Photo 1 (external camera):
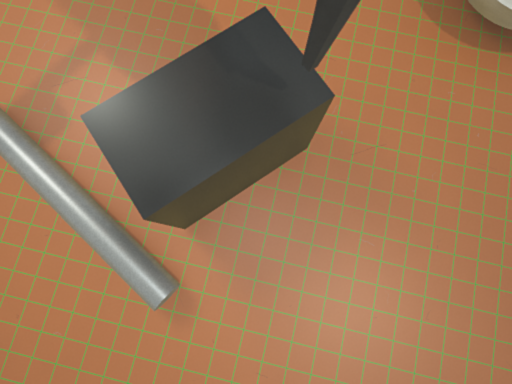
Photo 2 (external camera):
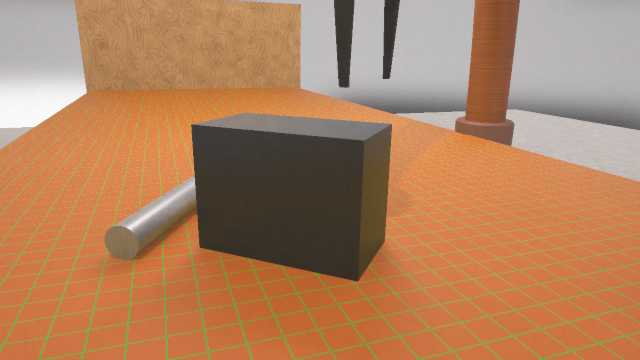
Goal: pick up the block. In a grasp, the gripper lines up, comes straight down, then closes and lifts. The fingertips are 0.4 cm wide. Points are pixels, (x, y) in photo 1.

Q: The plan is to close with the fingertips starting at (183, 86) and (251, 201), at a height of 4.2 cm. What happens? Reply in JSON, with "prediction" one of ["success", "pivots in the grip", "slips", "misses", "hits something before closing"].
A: {"prediction": "success"}
